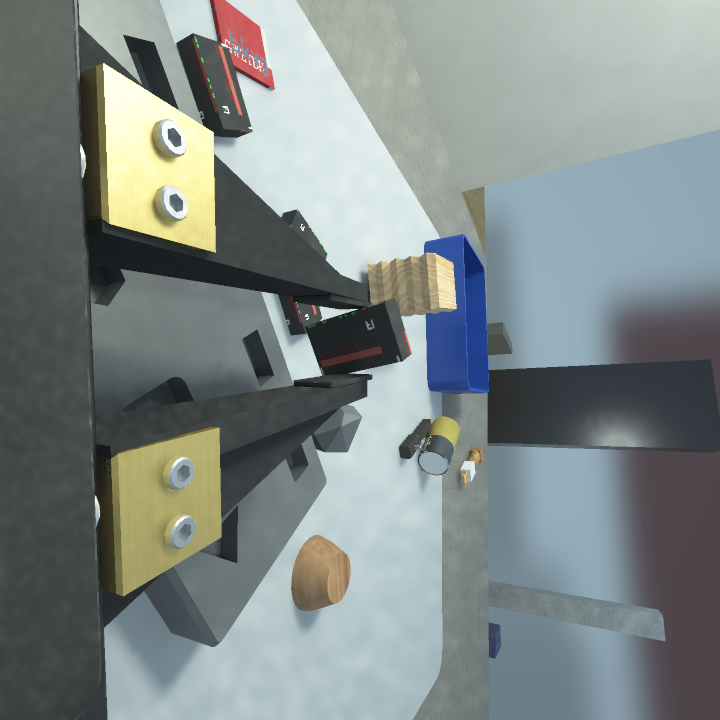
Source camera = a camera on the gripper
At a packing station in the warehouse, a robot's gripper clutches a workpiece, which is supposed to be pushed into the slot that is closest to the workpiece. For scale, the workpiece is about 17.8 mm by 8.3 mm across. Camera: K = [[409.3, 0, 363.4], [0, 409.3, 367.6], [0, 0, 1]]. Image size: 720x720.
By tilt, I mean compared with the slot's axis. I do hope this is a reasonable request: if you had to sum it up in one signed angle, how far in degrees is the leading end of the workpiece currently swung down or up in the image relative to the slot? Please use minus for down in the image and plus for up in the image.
-8°

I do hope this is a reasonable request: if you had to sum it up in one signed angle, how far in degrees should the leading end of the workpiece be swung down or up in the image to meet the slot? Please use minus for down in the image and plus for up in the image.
+8°

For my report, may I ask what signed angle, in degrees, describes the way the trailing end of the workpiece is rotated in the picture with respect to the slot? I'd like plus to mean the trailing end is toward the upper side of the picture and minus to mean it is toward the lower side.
+8°

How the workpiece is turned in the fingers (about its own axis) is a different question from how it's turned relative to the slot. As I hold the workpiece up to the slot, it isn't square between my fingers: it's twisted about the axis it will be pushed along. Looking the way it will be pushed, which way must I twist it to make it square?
Clockwise

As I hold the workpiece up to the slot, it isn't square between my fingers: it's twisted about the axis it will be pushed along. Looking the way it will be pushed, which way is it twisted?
Counterclockwise

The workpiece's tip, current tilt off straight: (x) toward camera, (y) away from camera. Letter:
y

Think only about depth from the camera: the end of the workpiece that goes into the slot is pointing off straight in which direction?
Away from the camera

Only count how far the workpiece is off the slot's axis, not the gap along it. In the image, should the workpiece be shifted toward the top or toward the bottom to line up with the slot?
Toward the bottom

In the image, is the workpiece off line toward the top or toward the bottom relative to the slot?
Toward the top

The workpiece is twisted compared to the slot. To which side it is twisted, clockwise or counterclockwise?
Clockwise

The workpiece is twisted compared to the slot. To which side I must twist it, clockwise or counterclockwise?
Counterclockwise

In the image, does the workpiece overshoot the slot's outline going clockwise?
Yes.

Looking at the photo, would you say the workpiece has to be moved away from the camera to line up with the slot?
No

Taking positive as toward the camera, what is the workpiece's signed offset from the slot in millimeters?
-1.8 mm

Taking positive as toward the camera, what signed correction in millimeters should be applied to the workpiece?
+1.8 mm
